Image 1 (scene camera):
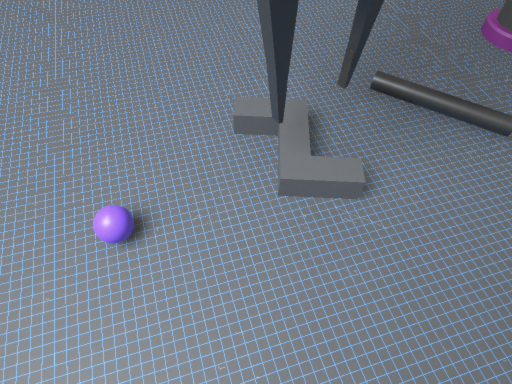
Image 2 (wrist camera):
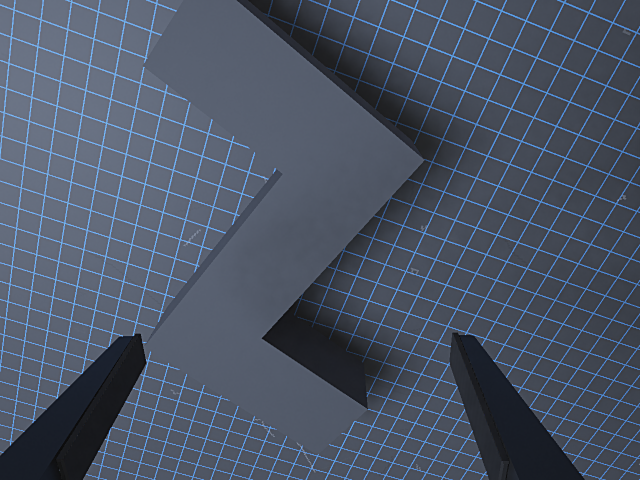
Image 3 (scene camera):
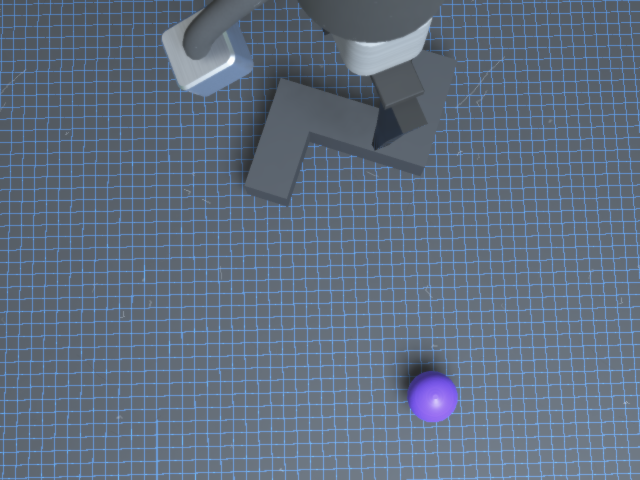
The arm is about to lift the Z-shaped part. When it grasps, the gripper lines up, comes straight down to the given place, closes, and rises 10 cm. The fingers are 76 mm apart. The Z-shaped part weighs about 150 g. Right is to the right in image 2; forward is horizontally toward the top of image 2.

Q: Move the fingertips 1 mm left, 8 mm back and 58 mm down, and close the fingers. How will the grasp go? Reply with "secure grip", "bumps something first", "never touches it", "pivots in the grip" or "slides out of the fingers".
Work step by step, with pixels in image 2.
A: Open fingertips: (198, 270) and (409, 269)
Their height above the table: 9 mm
Way in: a finger hits the Z-shaped part at (183, 306).
Answer: bumps something first

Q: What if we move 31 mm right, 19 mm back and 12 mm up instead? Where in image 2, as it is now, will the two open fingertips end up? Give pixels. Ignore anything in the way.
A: (265, 447) and (585, 448)

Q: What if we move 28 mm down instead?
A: (176, 293) and (430, 291)

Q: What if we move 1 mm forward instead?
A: (143, 344) and (450, 343)

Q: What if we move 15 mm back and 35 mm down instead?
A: (187, 321) and (422, 320)
